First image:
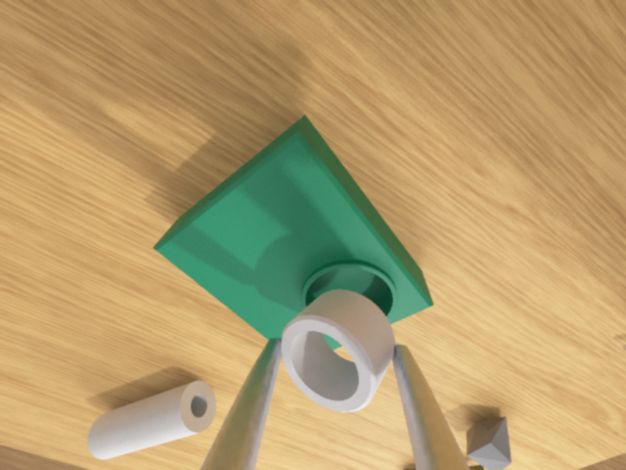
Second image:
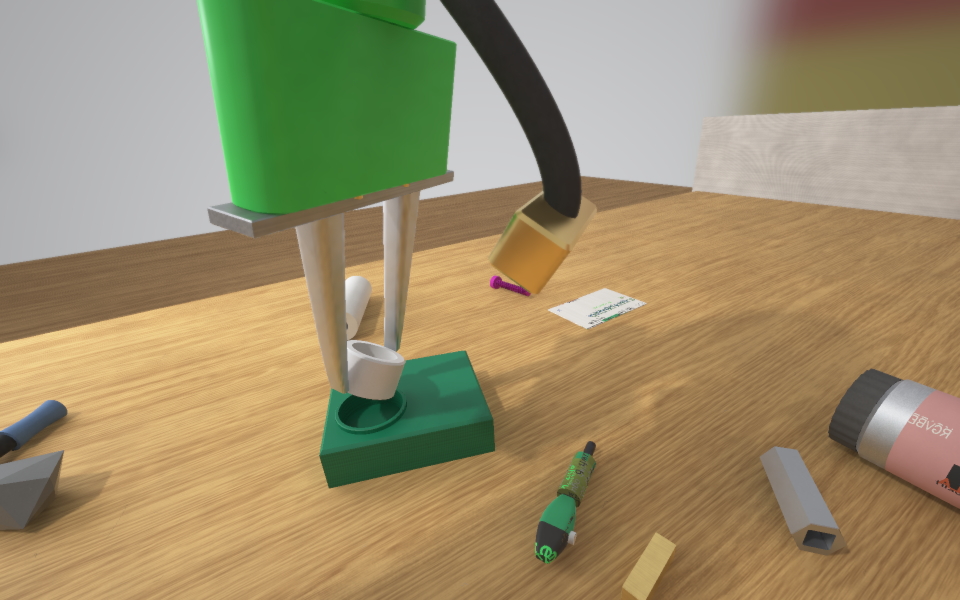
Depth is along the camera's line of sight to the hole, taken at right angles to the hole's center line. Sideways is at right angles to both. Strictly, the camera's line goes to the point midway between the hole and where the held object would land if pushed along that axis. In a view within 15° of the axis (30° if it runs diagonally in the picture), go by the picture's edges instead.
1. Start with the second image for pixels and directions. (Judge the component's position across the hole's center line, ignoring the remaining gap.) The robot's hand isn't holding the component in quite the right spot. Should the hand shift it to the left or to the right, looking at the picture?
It should shift it to the right.

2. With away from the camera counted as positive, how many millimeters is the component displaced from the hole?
2 mm

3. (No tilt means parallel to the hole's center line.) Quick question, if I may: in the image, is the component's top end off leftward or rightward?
It is off 28.7° rightward.

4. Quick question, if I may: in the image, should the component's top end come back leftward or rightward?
It should come back 28.7° leftward.

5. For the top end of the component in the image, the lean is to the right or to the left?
right

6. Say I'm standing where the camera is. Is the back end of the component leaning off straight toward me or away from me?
Away
